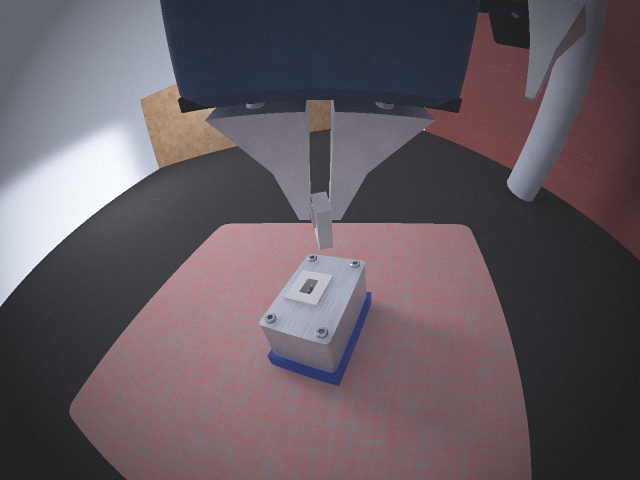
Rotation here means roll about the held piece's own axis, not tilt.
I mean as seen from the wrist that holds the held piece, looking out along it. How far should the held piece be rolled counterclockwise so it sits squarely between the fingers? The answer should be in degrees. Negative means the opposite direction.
-11
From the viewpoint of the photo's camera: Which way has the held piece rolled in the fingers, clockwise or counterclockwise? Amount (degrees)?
counterclockwise, 11°
